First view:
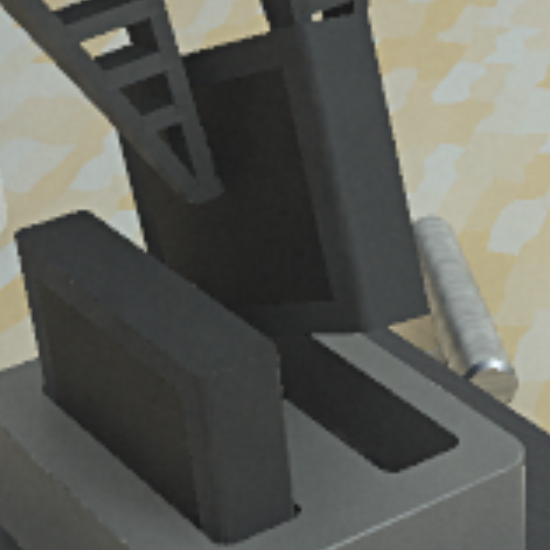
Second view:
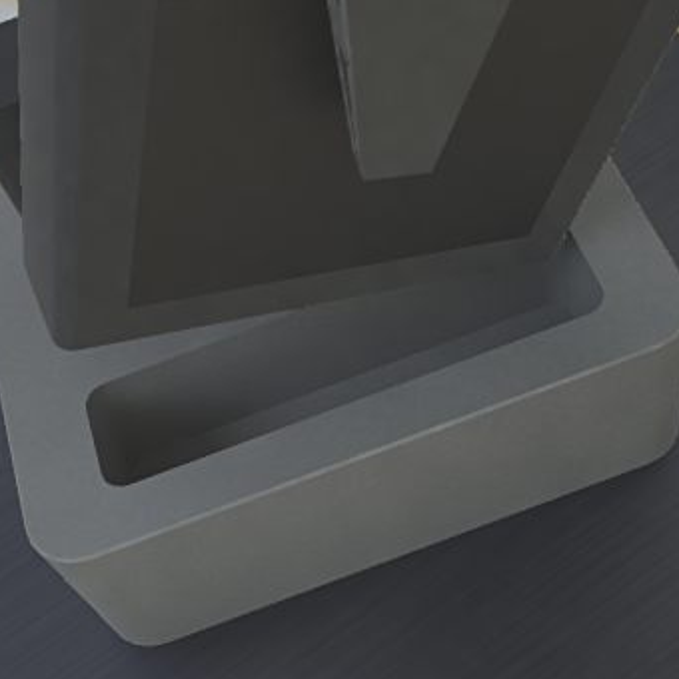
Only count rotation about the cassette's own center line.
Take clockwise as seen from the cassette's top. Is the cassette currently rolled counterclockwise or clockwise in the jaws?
Counterclockwise
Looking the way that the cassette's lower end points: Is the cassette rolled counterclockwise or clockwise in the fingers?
Counterclockwise
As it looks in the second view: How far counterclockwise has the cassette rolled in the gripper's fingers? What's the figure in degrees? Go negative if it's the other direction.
+14.7
